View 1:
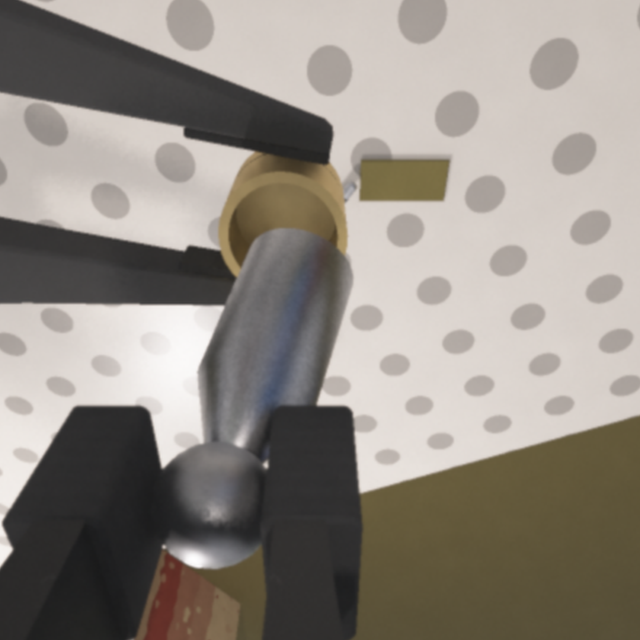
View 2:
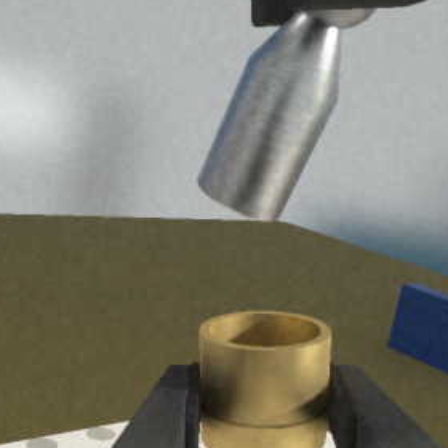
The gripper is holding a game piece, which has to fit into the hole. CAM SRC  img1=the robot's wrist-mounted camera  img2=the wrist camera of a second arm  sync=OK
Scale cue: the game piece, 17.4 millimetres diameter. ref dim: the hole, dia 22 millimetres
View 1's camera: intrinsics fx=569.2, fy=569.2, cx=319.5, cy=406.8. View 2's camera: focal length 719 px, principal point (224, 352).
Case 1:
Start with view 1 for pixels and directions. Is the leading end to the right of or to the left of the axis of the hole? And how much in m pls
right, 0.0038 m
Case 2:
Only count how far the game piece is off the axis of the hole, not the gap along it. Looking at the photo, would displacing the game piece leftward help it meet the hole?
Yes
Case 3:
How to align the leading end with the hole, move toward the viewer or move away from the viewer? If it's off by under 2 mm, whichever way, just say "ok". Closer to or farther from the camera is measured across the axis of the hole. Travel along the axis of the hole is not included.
away
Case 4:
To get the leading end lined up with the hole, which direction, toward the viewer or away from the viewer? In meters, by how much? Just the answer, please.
away, 0.0053 m
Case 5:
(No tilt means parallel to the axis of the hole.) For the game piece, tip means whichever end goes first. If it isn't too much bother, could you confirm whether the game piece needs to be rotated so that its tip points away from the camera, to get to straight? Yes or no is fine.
Yes
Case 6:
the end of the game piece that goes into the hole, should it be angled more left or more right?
left
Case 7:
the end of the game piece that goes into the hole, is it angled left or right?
right
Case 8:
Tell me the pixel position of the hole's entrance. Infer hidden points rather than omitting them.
(283, 239)
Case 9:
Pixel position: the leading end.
(301, 268)
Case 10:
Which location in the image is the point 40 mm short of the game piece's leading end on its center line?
(217, 496)
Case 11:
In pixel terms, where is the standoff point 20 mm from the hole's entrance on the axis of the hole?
(277, 283)
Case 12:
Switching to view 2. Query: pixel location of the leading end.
(237, 199)
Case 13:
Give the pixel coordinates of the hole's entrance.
(265, 329)
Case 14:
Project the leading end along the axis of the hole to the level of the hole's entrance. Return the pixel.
(236, 323)
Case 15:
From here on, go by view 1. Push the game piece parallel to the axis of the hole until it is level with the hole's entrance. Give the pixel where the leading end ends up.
(304, 215)
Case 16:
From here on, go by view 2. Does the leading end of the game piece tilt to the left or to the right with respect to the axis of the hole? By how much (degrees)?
left, 24°
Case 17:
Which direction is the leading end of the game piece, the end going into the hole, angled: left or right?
left
